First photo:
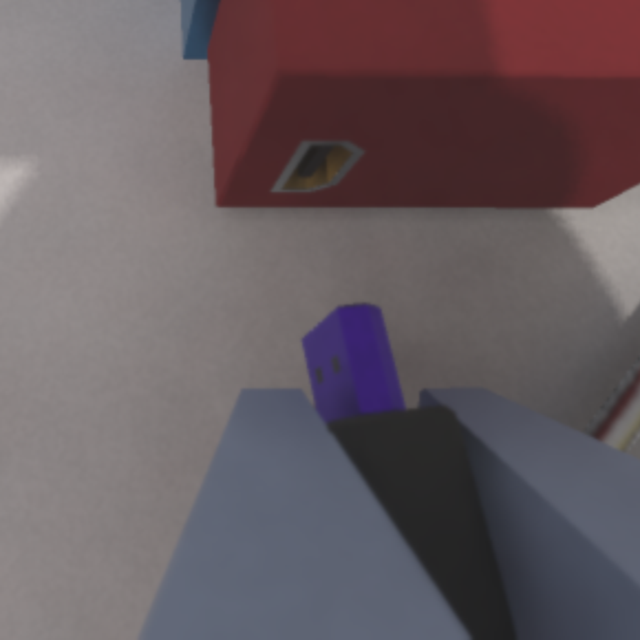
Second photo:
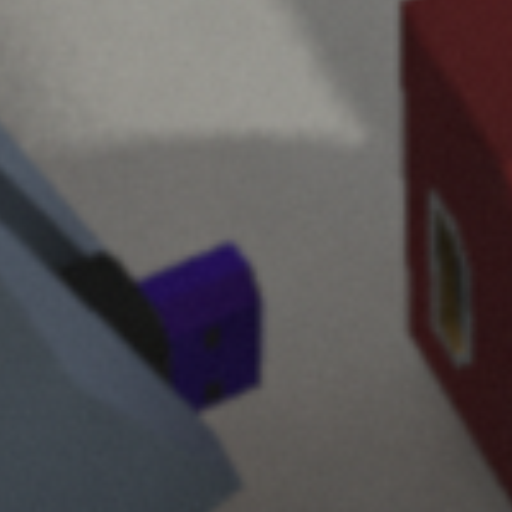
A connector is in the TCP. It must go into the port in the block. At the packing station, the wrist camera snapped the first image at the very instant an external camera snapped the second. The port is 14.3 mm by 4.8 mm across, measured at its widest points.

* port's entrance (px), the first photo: (317, 168)
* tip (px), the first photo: (340, 319)
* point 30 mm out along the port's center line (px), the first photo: (349, 482)
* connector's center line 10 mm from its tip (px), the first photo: (367, 434)
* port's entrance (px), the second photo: (450, 288)
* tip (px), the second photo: (248, 322)
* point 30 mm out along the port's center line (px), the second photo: (80, 425)
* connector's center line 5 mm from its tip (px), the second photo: (189, 348)
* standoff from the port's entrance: 16.2 mm
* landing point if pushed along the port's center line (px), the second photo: (447, 248)
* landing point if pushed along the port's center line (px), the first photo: (323, 155)

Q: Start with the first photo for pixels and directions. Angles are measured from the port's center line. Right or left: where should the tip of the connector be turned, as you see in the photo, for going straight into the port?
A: right

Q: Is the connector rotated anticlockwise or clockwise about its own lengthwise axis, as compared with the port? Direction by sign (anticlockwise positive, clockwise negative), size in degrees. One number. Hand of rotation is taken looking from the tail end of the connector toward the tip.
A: 0

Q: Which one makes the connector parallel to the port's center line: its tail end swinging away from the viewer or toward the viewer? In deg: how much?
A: away, 1°

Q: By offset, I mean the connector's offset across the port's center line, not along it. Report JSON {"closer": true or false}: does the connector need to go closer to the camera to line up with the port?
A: {"closer": false}

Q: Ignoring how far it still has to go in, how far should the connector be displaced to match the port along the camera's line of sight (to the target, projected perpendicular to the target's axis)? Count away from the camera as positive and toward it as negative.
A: +4.1 mm
